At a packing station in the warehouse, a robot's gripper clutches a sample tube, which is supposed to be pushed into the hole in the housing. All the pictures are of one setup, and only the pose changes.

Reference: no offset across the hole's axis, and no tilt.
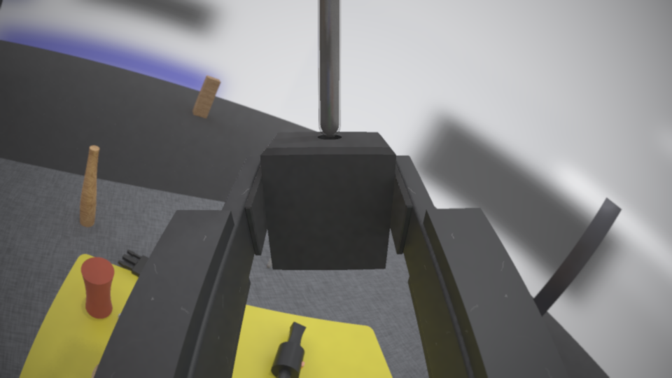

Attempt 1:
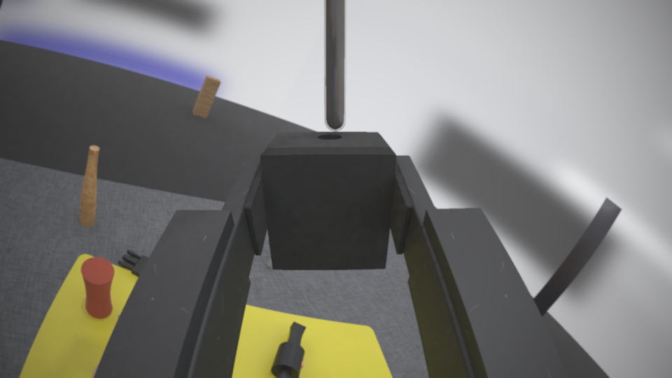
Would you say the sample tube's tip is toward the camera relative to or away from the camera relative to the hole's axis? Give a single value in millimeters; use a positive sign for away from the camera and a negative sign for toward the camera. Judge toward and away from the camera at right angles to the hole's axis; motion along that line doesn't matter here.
6
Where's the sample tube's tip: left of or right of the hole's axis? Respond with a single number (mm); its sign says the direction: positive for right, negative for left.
2
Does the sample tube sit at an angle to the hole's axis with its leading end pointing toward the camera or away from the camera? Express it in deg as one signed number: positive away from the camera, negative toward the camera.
0

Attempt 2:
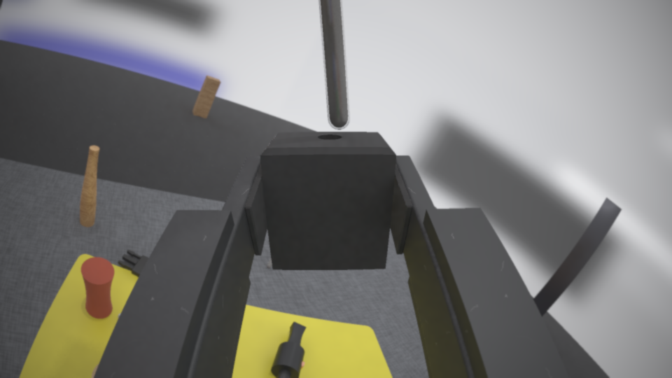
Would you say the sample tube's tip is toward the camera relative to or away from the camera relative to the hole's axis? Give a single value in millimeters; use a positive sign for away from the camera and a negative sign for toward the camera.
1
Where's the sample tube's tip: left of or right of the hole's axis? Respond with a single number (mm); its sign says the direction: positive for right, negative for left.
4
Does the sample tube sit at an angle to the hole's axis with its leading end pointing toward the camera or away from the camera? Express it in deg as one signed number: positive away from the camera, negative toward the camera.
2

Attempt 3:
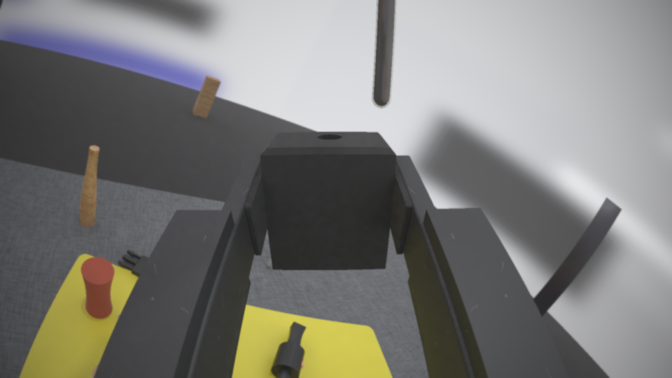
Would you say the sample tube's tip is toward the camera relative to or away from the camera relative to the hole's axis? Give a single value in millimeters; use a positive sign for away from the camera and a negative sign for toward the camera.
21
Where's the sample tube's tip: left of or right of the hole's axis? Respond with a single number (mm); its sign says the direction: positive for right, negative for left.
22
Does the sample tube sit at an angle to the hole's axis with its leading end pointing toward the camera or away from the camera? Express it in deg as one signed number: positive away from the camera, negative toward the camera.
1

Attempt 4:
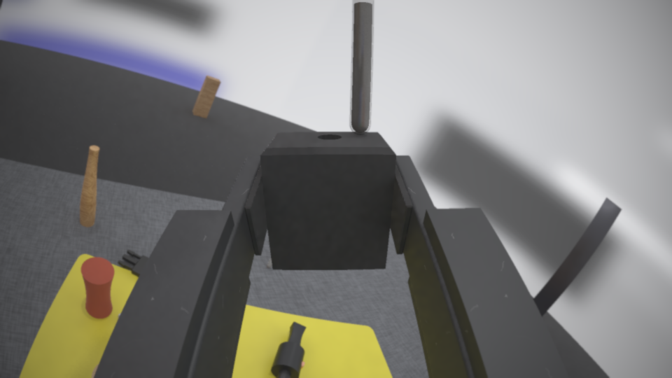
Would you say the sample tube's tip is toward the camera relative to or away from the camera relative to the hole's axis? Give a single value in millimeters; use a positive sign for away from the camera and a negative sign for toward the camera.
4
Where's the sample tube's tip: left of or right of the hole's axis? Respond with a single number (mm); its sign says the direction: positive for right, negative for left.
12
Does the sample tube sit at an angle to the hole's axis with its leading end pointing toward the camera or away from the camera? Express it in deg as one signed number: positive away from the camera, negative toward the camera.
-4
